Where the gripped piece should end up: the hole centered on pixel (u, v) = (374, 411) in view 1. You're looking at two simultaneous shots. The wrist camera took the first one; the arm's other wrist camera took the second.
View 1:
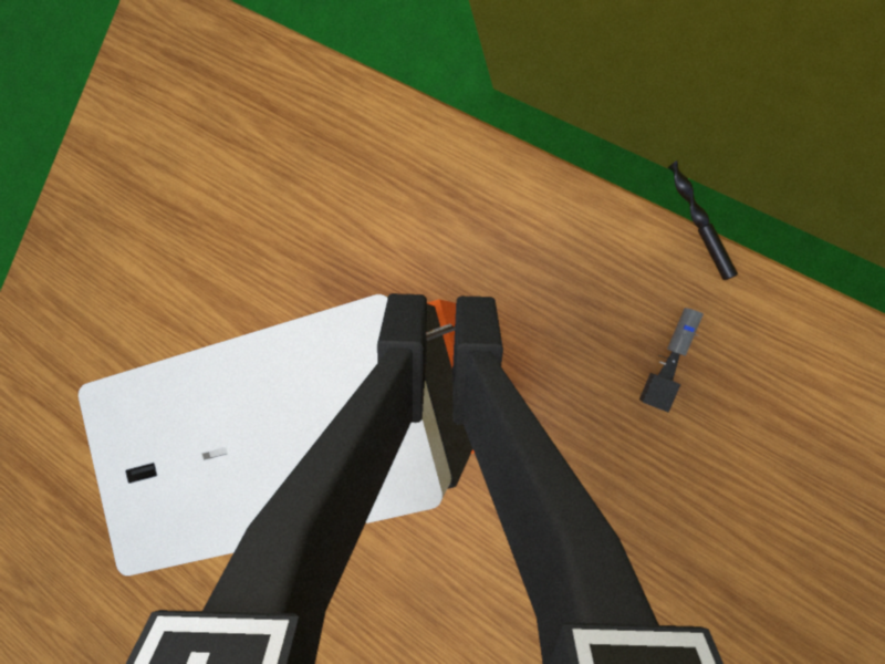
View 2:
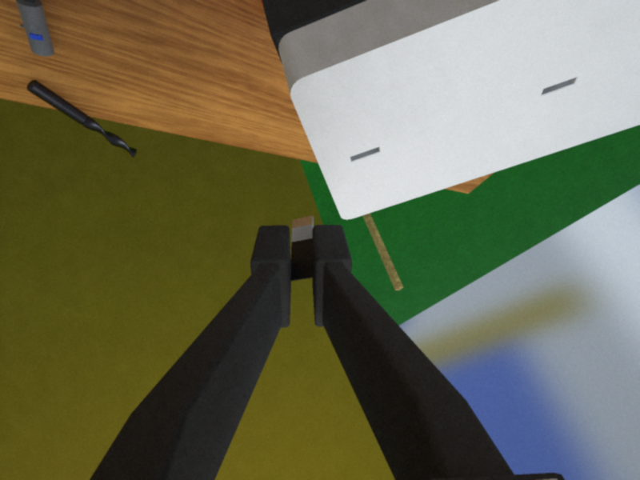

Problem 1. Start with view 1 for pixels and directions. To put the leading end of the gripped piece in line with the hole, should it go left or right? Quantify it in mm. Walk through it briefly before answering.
Tip at (438, 329), hole at (374, 411)
Gap along the axis ≈ 2.8 mm
Pushed straight in, it lands at (439, 329)
Its miss has a component of 65.5 px right
Scale that way ≈ 2.97 px/mm
Offset = 65.5 / 2.97 = 22.1 mm
So: left, 22.1 mm
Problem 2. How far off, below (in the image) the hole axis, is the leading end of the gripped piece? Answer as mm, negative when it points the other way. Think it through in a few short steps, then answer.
Tip at (438, 329), hole at (374, 411)
Gap along the axis ≈ 2.8 mm
Pushed straight in, it lands at (439, 329)
Its miss has a component of 82.8 px up in the image
Scale that way ≈ 3.06 px/mm
Offset = 82.8 / 3.06 = 27.1 mm
So: -27.1
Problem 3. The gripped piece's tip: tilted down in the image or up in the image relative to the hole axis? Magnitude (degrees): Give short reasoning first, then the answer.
Tip at (438, 329)
20 mm back along its center line: (440, 332)
If it were straight, that would be at (424, 328)
The difference has a component of 4.3 px down in the image
At about 3.64 px/mm, that's 4.3 / 3.64 = 1.2 mm
Its rear end leans asin(1.2 / 20) = 3° that way, so its tip points up in the image
So: up, 3°
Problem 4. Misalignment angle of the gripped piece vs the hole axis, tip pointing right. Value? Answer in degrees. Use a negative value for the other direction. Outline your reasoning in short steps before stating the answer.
Tip at (438, 329)
20 mm back along its center line: (440, 332)
If it were straight, that would be at (424, 328)
The difference has a component of 15.4 px right
At about 3.57 px/mm, that's 15.4 / 3.57 = 4.3 mm
Its rear end leans asin(4.3 / 20) = 12° that way, so its tip points left
So: -12
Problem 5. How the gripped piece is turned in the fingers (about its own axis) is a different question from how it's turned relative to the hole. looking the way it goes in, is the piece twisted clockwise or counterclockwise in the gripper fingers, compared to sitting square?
counterclockwise
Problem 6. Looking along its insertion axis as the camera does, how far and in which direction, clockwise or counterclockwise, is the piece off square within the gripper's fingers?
It's 22° counterclockwise off square in the fingers.
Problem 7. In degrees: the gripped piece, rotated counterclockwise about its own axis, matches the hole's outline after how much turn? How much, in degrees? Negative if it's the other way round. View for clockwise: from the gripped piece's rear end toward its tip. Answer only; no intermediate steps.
-4
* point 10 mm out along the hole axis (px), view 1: (363, 417)
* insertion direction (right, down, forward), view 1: [0.17, 0.01, 0.98]
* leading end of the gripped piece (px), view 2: (303, 218)
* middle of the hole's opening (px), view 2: (365, 154)
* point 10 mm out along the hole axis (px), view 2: (374, 178)
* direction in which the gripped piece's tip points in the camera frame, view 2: [0.00, -0.85, 0.53]
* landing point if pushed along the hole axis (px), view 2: (301, 212)
